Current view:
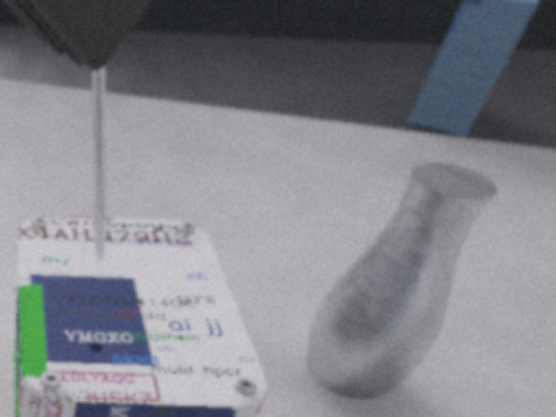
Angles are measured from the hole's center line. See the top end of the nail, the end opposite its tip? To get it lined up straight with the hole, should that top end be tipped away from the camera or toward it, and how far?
Away from the camera, 6.7 degrees.
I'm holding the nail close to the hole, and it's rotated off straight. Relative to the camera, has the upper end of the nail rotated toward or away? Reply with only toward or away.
toward
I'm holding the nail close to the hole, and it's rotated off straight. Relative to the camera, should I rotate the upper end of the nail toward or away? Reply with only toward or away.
away
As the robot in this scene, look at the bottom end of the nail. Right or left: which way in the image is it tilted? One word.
right
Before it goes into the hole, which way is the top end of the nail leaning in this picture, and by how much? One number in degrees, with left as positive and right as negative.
8.0°
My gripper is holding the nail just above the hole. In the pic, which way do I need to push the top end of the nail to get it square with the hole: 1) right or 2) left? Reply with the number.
1
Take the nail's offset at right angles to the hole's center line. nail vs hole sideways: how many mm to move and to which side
2.0 mm, right
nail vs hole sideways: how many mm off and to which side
2.0 mm, left
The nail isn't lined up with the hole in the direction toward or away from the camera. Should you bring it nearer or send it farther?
Nearer
